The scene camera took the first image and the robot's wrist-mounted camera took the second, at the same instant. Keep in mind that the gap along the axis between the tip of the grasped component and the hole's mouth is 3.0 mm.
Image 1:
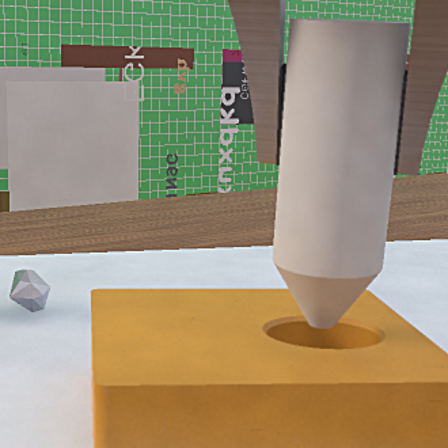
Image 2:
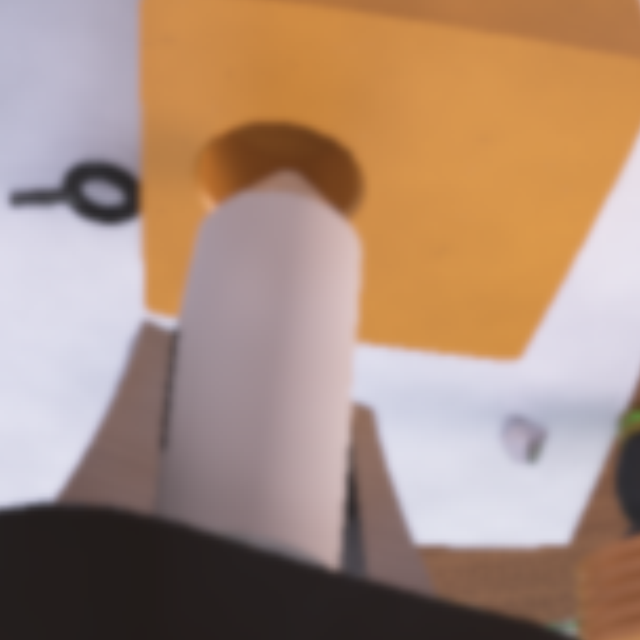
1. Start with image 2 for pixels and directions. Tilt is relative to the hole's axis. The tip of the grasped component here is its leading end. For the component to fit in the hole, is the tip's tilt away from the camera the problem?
Yes
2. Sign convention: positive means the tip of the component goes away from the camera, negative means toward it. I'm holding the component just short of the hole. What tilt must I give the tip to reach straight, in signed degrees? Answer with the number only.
-4
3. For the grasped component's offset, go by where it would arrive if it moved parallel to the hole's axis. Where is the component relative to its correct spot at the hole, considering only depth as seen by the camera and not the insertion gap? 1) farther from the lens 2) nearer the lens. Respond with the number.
2
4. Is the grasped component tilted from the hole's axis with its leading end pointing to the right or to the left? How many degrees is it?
0°
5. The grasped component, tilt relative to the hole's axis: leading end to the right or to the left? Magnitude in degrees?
0°
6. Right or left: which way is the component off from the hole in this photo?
It's off to the right.
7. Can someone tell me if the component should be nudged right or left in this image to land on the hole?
It should be nudged left.
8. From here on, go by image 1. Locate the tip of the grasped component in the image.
(321, 324)
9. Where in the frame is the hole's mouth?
(323, 331)
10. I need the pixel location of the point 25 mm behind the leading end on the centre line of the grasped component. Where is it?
(329, 238)
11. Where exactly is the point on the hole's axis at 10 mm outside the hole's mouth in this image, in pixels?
(325, 297)
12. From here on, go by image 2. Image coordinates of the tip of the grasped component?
(287, 184)
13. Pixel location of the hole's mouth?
(278, 184)
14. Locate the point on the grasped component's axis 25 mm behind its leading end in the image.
(274, 279)
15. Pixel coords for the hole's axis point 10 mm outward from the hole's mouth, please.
(273, 221)
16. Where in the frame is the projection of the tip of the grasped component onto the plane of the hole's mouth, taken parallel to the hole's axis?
(289, 173)
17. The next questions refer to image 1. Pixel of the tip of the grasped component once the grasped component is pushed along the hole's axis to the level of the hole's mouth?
(320, 334)
